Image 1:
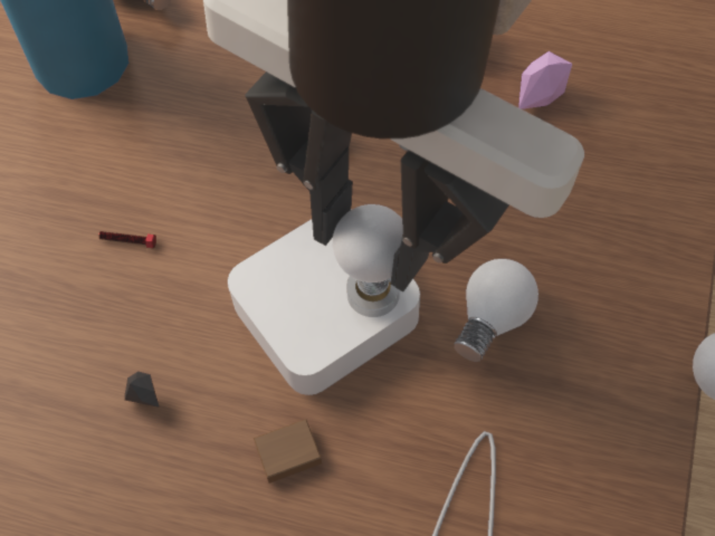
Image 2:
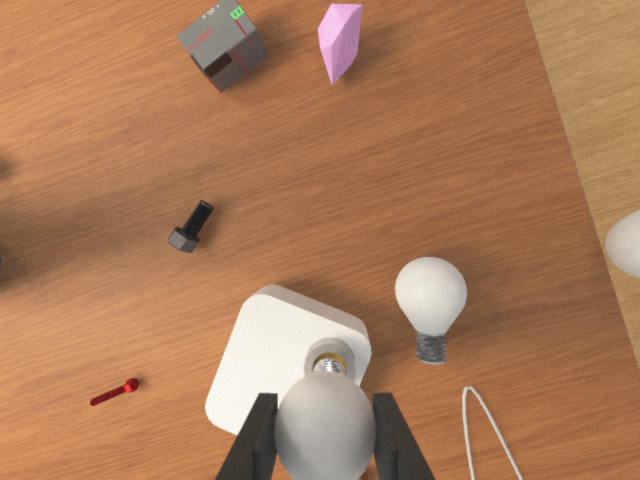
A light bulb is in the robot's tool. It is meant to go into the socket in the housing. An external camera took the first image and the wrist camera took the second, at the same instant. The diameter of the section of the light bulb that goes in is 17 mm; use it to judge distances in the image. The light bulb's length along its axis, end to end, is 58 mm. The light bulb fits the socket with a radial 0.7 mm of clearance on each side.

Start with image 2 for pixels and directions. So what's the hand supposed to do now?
It's lined up and straight, so guide it straight in.
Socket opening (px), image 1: (372, 286)
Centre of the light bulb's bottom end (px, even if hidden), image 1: (373, 281)
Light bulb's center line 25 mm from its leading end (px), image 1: (372, 257)
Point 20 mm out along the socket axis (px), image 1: (372, 267)
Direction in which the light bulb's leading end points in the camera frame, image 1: [0.03, 0.49, 0.87]
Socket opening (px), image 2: (329, 369)
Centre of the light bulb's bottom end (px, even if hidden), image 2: (329, 373)
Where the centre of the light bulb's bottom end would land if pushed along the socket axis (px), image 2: (329, 369)
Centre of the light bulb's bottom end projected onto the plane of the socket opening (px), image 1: (373, 285)
